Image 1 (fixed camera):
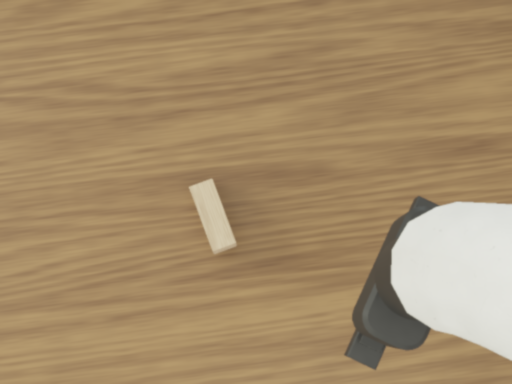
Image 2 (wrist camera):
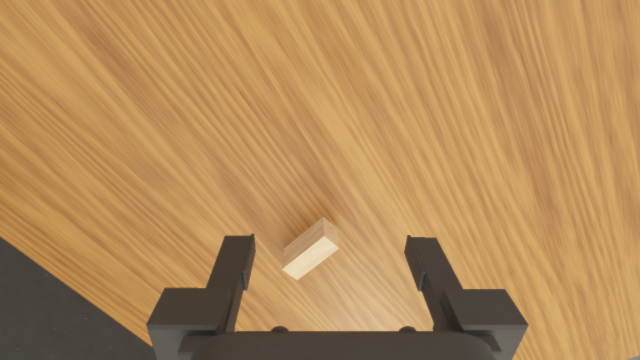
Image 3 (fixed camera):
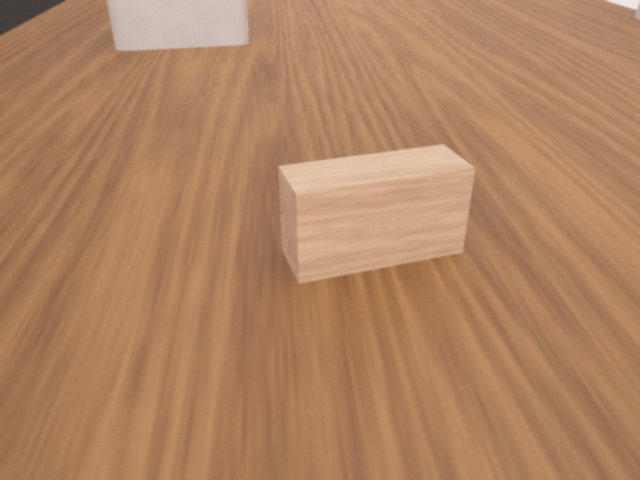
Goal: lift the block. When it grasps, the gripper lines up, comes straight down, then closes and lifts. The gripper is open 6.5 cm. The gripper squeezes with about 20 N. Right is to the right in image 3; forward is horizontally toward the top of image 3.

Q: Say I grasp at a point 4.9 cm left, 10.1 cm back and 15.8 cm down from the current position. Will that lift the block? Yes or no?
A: No
